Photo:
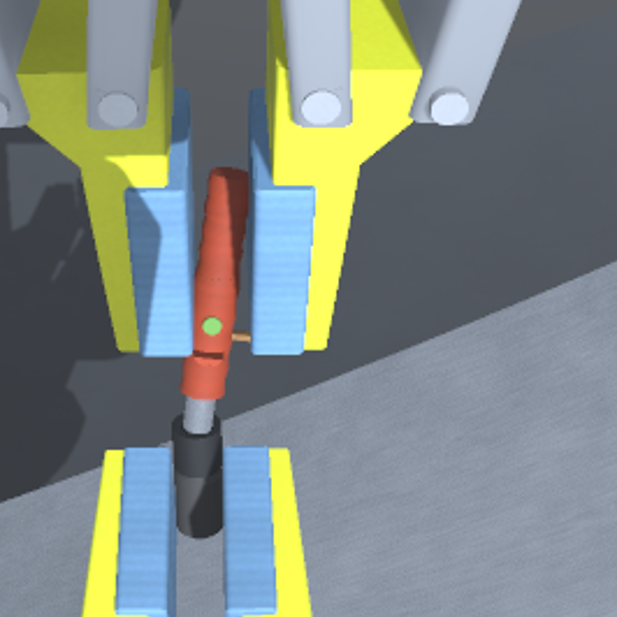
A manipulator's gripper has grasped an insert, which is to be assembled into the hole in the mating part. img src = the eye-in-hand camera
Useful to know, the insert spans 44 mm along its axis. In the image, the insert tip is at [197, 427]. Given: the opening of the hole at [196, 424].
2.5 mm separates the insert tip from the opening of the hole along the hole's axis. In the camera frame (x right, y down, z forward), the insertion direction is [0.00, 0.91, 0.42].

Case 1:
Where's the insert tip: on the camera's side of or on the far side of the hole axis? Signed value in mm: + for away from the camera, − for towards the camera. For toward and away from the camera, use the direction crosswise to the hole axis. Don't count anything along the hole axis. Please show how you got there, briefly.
Leading end at [197, 427], hole at [196, 424]
Gap along the axis ≈ 2.5 mm
Pushed straight in, it lands at [197, 438]
Its miss has a component of 14.5 px towards the camera
Scale that way ≈ 3.39 px/mm
Offset = 14.5 / 3.39 = 4.3 mm
Answer: -4.3

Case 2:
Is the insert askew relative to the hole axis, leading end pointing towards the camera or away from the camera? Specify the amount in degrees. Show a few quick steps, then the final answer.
If it were straight, the insert would be seen about 55° from end-on
It's seen about 58° from end-on
Its tail end leans 58 - 55 = 3° away from the camera, so its leading end points towards the camera
Answer: towards, 3 deg

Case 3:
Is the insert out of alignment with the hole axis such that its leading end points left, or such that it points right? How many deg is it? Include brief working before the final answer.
Leading end at [197, 427]
30 mm back along its center line: [219, 259]
If it were straight, that would be at [192, 263]
The difference has a component of 27.2 px right
At about 6.6 px/mm, that's 27.2 / 6.6 = 4.1 mm
Its tail end leans asin(4.1 / 30) = 8° that way, so its leading end points left
Answer: left, 8 deg

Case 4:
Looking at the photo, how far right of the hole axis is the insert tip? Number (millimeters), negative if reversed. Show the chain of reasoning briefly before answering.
Leading end at [197, 427], hole at [196, 424]
Gap along the axis ≈ 2.5 mm
Pushed straight in, it lands at [197, 438]
Its miss has a component of 0.6 px right
Scale that way ≈ 5.91 px/mm
Offset = 0.6 / 5.91 = 0.1 mm
Answer: 0.1
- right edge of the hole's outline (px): [212, 424]
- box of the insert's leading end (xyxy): [183, 419, 211, 434]
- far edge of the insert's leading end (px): [196, 419]
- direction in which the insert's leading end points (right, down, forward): [-0.14, 0.92, 0.36]
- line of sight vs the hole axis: 55 deg
